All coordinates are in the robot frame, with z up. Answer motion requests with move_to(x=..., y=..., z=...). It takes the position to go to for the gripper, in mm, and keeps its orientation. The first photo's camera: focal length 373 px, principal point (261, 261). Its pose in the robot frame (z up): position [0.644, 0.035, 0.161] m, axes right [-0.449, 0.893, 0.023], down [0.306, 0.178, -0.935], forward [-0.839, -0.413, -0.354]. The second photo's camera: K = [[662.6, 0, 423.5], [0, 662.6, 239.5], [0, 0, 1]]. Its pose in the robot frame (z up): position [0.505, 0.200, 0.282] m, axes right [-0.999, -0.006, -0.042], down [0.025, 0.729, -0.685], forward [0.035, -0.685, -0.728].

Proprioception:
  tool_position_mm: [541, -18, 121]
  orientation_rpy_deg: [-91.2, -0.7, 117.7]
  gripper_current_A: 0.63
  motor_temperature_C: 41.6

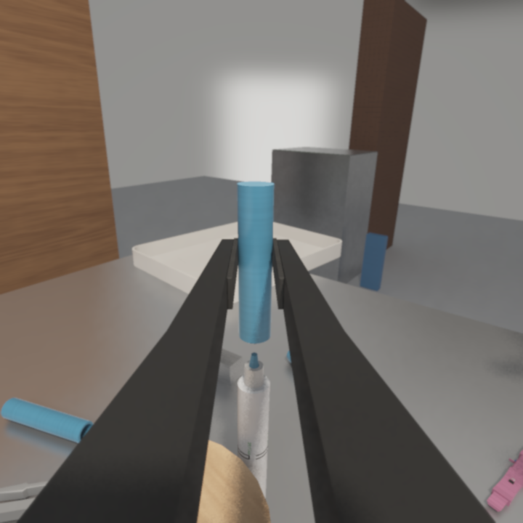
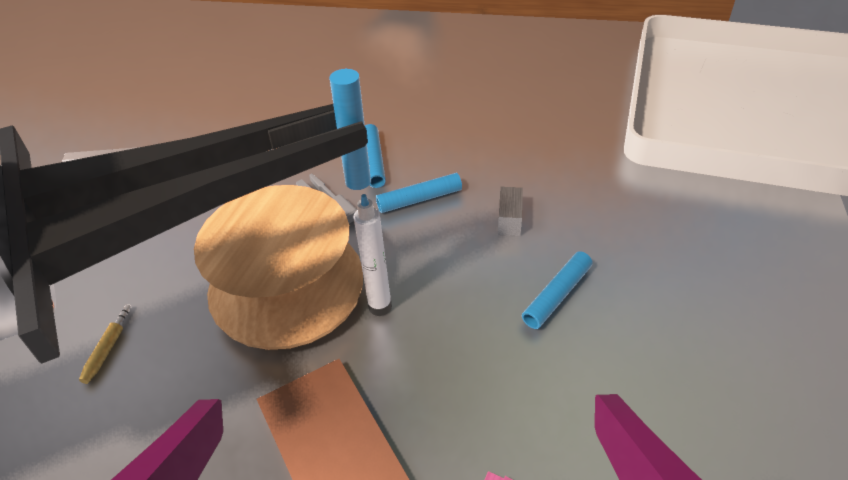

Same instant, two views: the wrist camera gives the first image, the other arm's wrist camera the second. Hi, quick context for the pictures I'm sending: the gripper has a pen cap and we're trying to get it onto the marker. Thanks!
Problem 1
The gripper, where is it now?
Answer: [541, -18, 121]

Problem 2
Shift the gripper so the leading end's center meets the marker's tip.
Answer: move_to(x=540, y=-19, z=112)
